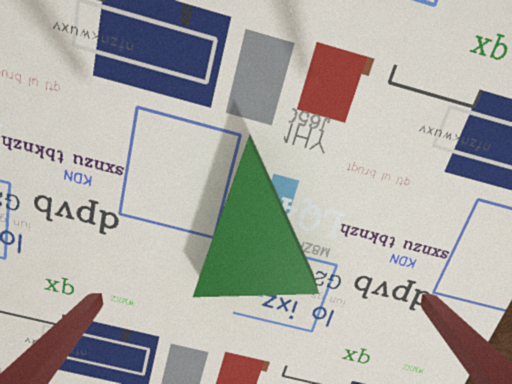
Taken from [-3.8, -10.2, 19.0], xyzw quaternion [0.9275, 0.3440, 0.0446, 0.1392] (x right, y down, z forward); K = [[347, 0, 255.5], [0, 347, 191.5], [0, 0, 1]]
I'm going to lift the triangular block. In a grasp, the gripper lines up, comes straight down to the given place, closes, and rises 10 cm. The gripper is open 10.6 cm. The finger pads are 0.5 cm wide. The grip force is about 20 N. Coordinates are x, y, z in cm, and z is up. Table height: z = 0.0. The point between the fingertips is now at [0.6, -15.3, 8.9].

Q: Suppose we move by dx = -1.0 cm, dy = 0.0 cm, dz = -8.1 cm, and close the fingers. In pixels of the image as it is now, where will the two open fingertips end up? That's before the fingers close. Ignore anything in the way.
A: [150, 203] and [342, 202]

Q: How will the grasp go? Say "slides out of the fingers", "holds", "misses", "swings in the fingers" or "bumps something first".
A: holds

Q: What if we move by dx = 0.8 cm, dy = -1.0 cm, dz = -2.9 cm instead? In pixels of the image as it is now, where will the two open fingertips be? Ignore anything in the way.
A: [134, 284] and [384, 284]

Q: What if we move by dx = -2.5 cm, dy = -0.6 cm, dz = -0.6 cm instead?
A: [38, 258] and [349, 258]

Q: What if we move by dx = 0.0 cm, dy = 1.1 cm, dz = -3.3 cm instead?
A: [151, 235] and [405, 235]

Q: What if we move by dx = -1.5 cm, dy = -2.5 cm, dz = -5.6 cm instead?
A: [98, 249] and [311, 249]
